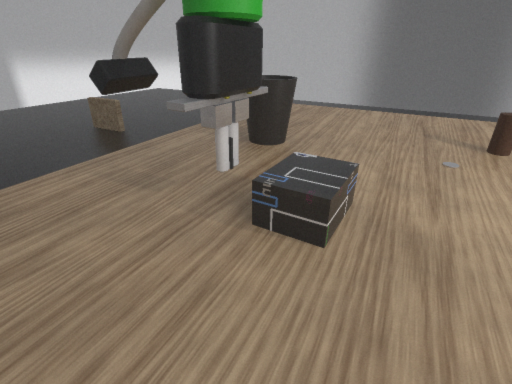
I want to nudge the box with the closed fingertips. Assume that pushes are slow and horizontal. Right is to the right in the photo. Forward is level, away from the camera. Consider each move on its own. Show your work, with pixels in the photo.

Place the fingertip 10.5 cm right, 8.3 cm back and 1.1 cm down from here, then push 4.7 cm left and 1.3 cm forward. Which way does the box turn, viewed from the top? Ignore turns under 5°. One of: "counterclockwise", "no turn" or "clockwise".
Center of mass: (307, 193)
Path: (363, 225) to (297, 216)
Looking along the push, its line passes 5.0 cm left of the center of mass.
Pushing on the left turns it clockwise.
Answer: clockwise

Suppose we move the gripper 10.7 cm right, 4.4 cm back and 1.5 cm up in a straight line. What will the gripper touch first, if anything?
Path of the gripper's tip: (228, 168) to (355, 172)
Height above the table: 3.6 cm to 5.0 cm
After 3.9 cm, a finger hits the box at (269, 170).
Answer: The box

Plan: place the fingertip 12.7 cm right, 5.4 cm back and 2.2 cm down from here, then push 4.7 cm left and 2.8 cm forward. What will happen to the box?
Center of mass: (307, 193)
Path: (375, 218) to (313, 201)
The line of the push goes through the center of mass.
That leaves almost no lever to turn it.
Answer: It slides along with almost no turn.

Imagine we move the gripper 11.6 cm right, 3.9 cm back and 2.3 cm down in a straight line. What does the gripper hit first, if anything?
Path of the gripper's tip: (228, 168) to (357, 210)
Height above the table: 3.6 cm to 1.3 cm
After 4.0 cm, a finger hits the box at (270, 182).
Answer: The box

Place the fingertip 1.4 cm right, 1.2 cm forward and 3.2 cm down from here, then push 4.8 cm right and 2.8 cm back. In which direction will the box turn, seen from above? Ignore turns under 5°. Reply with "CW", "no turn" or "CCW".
Center of mass: (307, 193)
Path: (243, 192) to (292, 205)
The line of the push goes through the center of mass.
That leaves almost no lever to turn it.
Answer: no turn

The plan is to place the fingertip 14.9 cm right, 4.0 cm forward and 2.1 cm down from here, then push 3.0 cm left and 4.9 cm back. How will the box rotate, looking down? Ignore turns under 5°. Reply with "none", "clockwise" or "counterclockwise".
Center of mass: (307, 193)
Path: (364, 174) to (350, 193)
Looking along the push, its line passes 3.0 cm left of the center of mass.
Pushing on the left turns it clockwise.
Answer: clockwise
